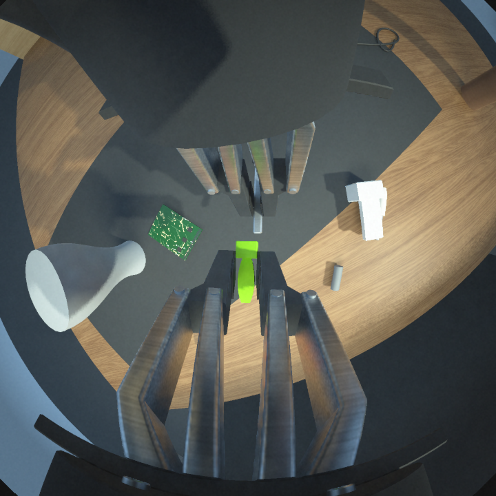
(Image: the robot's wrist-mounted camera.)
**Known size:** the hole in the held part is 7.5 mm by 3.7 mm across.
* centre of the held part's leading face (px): (247, 242)
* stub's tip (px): (257, 233)
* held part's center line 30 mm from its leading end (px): (246, 289)
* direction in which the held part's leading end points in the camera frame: [0.03, -0.99, 0.13]
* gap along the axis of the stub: 11.8 mm
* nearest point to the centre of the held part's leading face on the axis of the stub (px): (257, 248)
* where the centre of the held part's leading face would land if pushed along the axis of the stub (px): (248, 223)
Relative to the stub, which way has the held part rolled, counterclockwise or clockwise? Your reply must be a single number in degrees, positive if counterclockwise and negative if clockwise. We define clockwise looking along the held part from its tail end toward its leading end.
-4
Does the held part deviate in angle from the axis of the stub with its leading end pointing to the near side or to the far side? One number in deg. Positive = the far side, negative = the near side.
0
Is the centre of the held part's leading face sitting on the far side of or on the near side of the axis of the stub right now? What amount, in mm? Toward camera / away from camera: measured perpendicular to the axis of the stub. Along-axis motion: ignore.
Hard to tell from this view: probably between 38.0 mm to the near side and 19.0 mm to the near side. I'd look again from closer, or from another side.
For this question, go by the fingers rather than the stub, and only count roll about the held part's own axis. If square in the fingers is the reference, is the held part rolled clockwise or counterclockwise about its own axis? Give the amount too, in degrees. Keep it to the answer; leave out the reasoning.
counterclockwise, 7 deg
